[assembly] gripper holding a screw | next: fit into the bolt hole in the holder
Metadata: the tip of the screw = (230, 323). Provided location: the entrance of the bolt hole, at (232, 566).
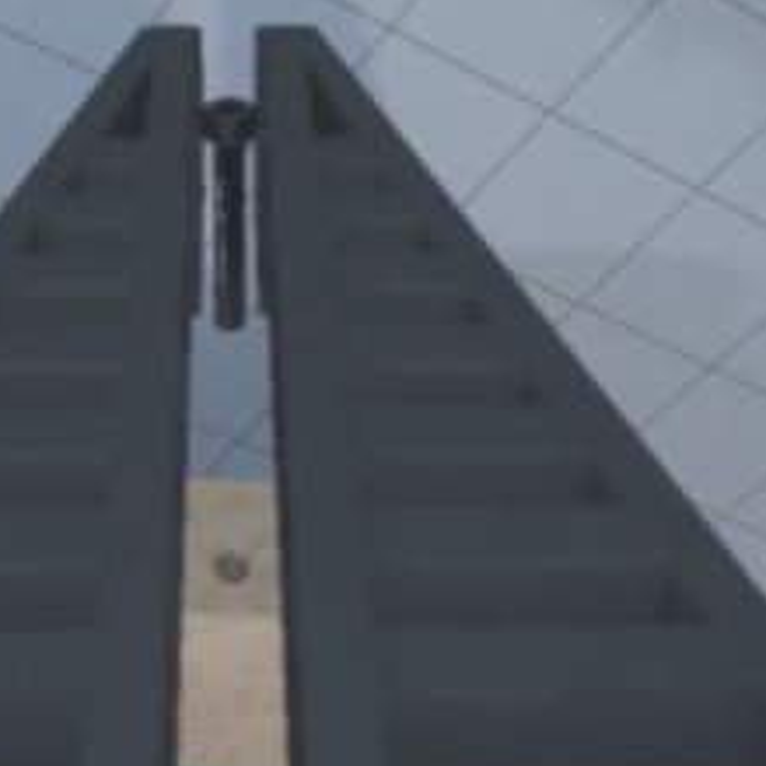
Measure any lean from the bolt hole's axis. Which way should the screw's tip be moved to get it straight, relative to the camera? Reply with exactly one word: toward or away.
away
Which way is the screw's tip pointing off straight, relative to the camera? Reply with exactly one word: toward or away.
toward
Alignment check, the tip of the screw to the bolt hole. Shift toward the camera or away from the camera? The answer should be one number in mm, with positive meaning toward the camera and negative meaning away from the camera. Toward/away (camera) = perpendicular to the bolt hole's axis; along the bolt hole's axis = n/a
-1.2
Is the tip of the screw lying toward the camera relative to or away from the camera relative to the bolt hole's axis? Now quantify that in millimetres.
toward, 1.2 mm
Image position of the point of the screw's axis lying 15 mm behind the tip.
(229, 183)
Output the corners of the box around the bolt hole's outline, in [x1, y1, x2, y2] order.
[213, 549, 251, 584]
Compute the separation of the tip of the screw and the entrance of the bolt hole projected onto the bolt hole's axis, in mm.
41.6 mm
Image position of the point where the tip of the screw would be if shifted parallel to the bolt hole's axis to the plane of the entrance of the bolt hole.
(231, 576)
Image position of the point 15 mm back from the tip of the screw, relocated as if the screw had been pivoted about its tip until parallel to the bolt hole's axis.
(229, 206)
